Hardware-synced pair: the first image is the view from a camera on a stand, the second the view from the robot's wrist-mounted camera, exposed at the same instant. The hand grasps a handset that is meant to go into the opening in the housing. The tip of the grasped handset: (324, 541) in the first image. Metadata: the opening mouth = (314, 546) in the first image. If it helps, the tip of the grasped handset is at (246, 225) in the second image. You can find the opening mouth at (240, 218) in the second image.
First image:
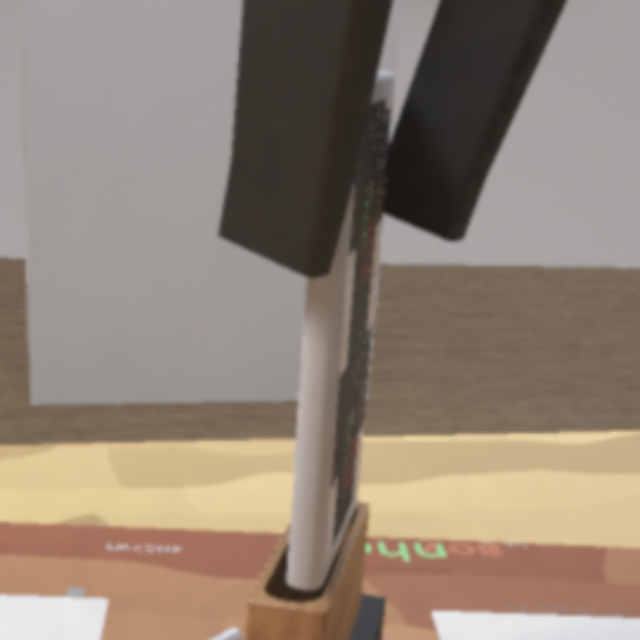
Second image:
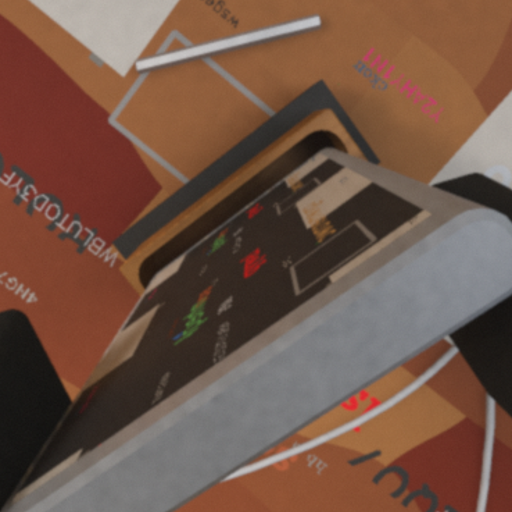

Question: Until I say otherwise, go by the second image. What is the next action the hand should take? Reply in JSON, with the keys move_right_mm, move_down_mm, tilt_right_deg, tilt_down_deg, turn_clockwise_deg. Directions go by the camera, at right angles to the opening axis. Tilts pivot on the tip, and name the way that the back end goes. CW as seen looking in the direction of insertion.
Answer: {"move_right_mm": -1.6, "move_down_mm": -1.6, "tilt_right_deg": 0, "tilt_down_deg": 0, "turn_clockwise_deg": 0}
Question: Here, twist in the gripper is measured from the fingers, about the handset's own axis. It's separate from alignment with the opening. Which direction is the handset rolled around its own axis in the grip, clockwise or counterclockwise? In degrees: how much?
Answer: Counterclockwise, 20°
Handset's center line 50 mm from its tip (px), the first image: (340, 338)
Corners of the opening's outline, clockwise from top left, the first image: (311, 498), (361, 504), (318, 605), (258, 597)
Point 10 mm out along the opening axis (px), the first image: (317, 508)
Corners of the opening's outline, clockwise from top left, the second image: (129, 269), (326, 120), (357, 163), (160, 308)
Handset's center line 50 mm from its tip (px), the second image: (240, 274)
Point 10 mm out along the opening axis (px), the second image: (239, 224)
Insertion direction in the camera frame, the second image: [0.07, -0.22, 0.97]
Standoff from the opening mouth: 0.16 cm
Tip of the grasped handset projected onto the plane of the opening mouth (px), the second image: (246, 224)
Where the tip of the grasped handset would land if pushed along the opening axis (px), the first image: (324, 547)
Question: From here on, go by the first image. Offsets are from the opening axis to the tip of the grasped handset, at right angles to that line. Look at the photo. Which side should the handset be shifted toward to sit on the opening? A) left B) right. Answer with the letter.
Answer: A
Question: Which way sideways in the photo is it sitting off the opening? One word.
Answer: right
